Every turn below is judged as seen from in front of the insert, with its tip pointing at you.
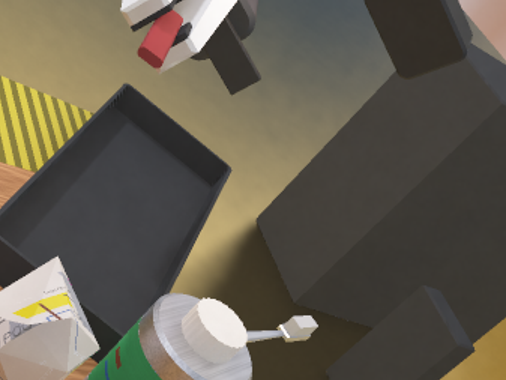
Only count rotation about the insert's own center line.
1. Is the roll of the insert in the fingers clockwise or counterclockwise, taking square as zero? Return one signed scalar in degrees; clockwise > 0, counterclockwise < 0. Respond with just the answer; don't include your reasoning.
-23

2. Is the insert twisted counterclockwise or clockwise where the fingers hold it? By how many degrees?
23 deg counterclockwise
